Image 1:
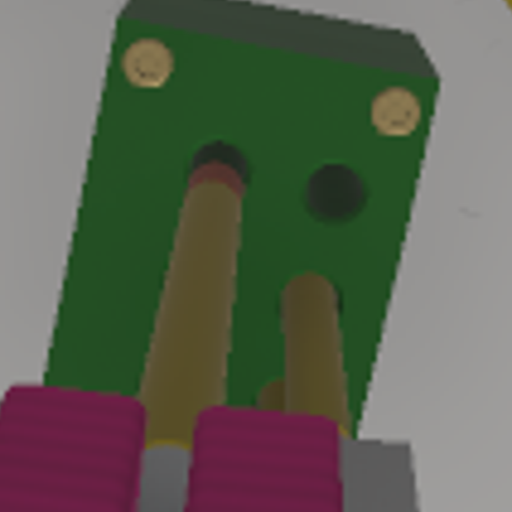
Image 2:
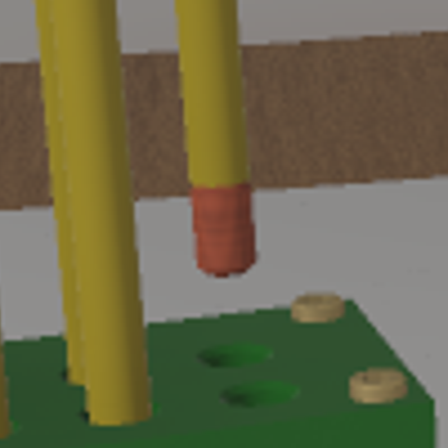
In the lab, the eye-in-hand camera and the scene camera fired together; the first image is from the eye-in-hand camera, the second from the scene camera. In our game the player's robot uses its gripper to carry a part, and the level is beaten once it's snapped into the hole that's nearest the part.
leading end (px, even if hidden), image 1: (215, 187)
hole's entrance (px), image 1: (218, 169)
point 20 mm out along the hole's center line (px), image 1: (213, 204)
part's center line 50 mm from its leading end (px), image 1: (197, 299)
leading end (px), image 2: (227, 270)
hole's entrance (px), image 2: (234, 355)
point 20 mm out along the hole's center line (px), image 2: (221, 198)
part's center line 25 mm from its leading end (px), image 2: (211, 70)
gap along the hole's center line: 11 mm
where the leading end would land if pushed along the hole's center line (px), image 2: (234, 355)
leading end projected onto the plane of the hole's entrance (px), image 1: (218, 169)
